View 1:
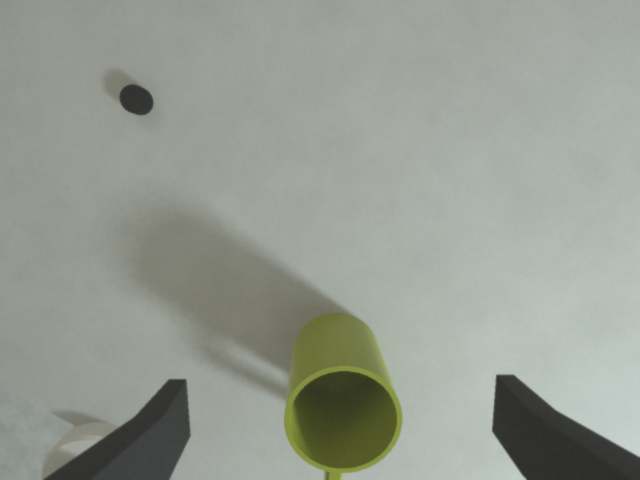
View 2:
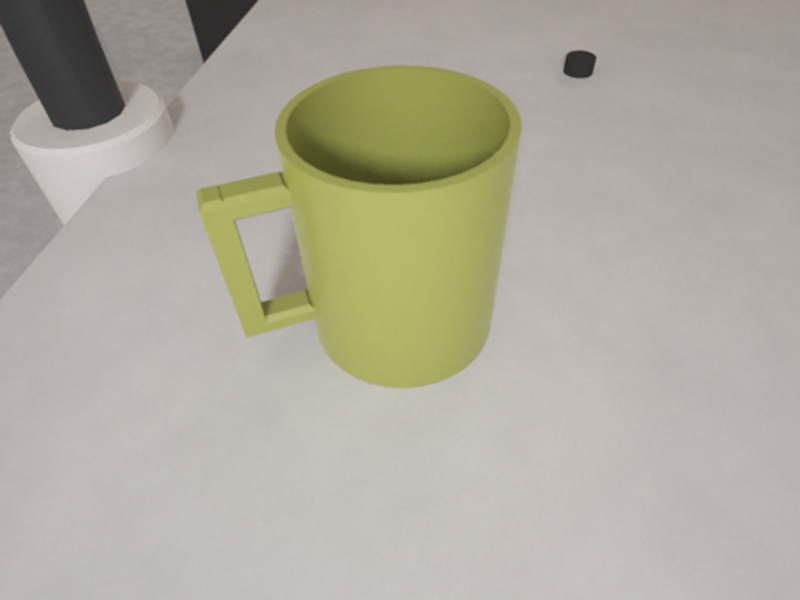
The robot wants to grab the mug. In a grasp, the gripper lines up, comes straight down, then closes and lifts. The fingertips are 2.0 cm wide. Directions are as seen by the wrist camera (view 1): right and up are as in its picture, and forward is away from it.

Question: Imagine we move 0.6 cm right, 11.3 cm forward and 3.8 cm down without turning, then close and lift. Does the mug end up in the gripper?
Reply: No.
